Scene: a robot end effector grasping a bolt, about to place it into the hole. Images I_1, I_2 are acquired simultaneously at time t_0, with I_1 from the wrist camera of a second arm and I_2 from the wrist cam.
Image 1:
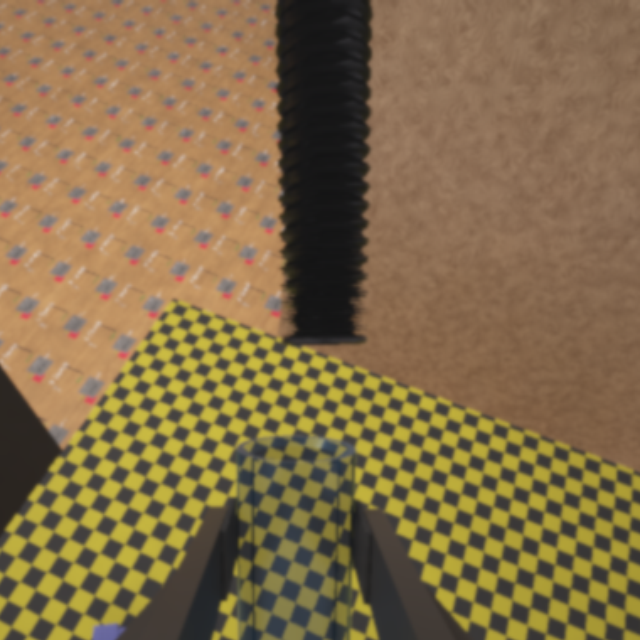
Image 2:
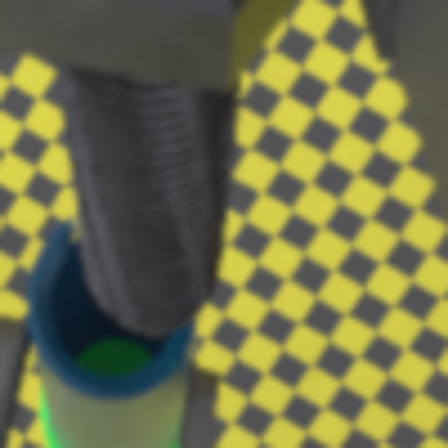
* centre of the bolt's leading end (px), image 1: [324, 344]
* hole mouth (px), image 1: [295, 447]
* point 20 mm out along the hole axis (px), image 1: [296, 360]
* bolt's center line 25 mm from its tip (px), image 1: [323, 227]
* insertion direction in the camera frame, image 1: [0.00, 0.99, 0.16]
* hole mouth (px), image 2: [112, 298]
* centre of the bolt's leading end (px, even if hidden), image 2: [153, 258]
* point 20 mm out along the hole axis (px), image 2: [111, 262]
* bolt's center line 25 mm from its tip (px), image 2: [152, 203]
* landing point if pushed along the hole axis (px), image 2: [151, 301]
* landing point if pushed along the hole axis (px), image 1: [322, 446]
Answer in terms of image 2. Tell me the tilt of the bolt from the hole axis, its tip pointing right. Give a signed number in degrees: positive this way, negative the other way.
1
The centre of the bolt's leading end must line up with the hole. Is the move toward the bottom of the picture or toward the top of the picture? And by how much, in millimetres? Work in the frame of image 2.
0.4 mm up
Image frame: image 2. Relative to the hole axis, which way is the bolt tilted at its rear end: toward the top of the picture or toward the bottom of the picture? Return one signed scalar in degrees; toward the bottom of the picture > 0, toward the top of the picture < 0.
0
